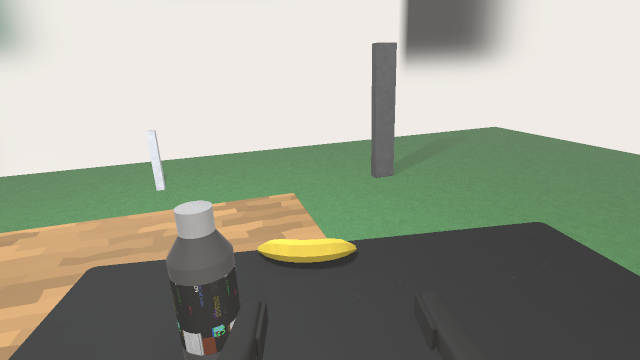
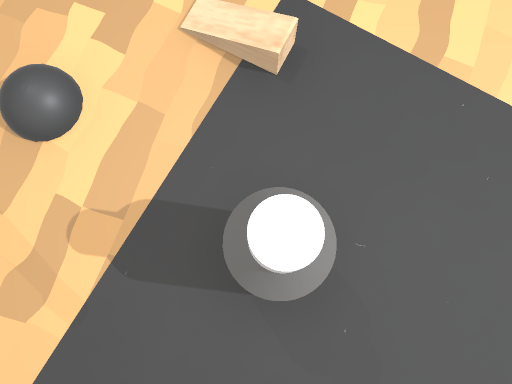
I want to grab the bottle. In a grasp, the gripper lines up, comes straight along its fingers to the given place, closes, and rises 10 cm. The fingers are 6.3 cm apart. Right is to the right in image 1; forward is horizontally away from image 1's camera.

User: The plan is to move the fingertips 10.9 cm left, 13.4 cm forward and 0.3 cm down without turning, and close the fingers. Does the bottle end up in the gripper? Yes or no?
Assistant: Yes

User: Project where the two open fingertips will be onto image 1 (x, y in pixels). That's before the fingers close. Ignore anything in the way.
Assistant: (153, 207) and (233, 203)

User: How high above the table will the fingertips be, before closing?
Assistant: 12.8 cm
